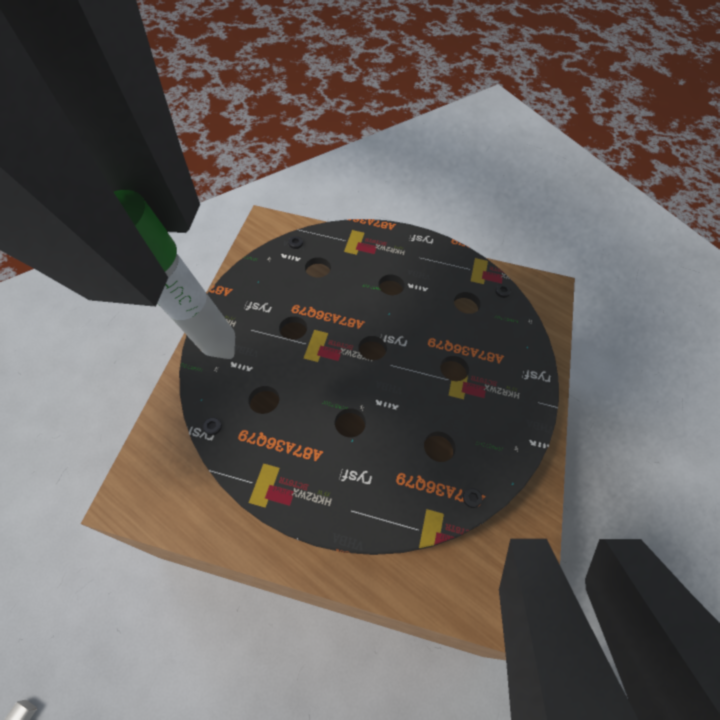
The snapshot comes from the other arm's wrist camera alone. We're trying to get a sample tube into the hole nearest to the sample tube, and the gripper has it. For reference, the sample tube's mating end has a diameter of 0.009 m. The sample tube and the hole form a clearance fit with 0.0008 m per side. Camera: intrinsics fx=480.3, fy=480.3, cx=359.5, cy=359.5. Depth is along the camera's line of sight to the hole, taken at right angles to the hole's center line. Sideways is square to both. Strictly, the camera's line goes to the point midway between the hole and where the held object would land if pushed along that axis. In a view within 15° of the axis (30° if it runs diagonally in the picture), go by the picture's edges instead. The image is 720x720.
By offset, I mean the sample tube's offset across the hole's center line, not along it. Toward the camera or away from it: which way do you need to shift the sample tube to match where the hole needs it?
Away
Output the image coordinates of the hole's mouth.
(263, 399)
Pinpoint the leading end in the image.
(229, 355)
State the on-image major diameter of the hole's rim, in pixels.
31 px
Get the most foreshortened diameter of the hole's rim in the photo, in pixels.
27 px
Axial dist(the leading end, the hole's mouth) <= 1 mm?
no
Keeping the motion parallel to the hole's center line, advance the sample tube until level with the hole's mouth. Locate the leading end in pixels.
(255, 422)
